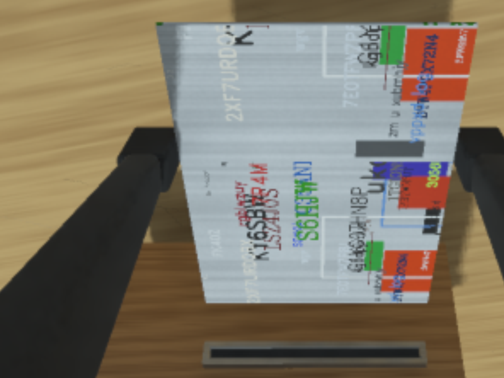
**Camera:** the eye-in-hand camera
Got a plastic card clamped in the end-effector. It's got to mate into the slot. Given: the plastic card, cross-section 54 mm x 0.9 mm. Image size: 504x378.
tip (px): (316, 301)
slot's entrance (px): (314, 352)
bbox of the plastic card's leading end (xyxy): [211, 300, 421, 303]
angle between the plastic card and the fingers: 67 degrees
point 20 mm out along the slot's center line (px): (314, 312)
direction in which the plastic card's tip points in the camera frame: [0.00, 0.73, 0.68]
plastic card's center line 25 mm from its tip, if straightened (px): (316, 240)
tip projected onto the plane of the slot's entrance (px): (316, 352)

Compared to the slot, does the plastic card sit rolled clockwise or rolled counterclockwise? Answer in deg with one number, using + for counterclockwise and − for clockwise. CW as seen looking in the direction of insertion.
0
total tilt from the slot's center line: 0 degrees
